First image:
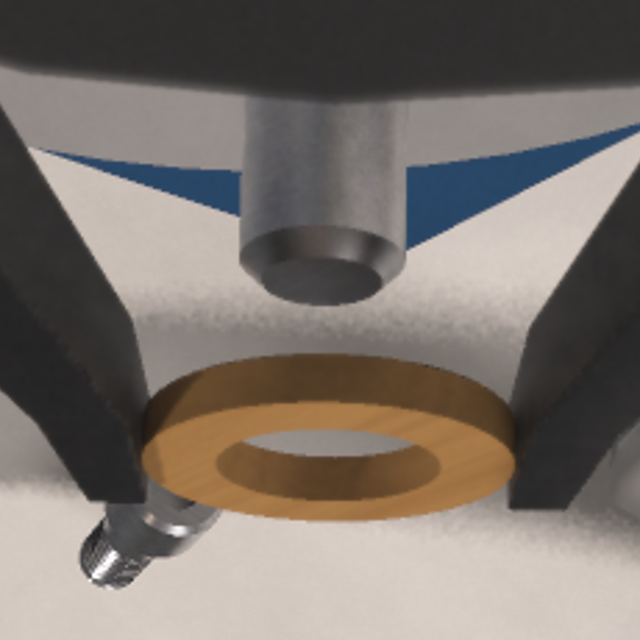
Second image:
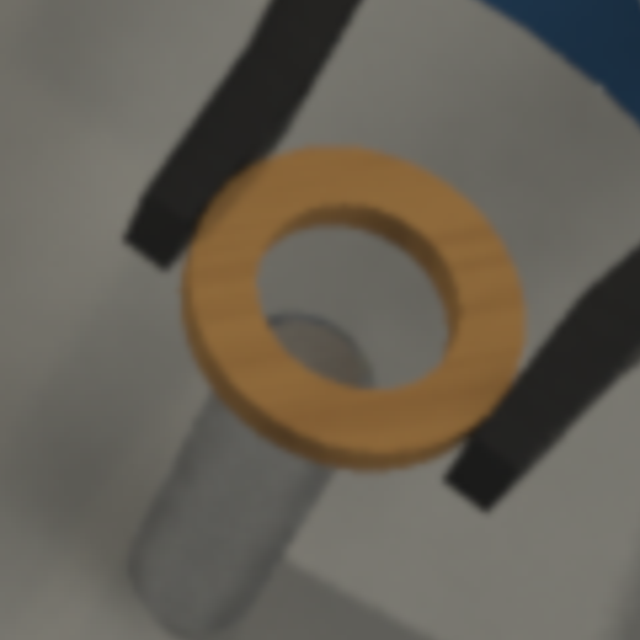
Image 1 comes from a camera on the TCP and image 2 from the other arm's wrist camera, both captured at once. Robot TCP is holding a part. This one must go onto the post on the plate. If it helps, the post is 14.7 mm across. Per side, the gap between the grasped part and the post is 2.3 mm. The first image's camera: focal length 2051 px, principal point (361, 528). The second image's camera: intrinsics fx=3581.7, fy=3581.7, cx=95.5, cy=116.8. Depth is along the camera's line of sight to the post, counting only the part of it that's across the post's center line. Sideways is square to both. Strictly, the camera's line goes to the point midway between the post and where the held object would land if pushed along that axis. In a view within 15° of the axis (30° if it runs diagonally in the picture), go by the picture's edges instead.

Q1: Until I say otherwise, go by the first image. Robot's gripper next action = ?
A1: It's lined up and straight, so slide it straight on.
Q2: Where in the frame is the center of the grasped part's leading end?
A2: (329, 420)
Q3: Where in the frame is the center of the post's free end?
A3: (321, 282)
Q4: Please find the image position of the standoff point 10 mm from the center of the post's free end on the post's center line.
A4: (319, 389)
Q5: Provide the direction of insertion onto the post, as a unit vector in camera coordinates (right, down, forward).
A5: [0.01, -0.96, 0.29]
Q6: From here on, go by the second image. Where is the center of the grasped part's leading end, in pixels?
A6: (346, 317)
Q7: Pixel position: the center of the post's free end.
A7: (306, 370)
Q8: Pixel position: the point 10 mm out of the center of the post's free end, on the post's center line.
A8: (334, 321)
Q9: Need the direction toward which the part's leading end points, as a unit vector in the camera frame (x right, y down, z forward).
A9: [-0.21, 0.52, 0.83]
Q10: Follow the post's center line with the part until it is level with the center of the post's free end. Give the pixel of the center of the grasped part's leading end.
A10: (311, 379)
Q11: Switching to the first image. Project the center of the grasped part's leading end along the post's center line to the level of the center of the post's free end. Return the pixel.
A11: (331, 284)
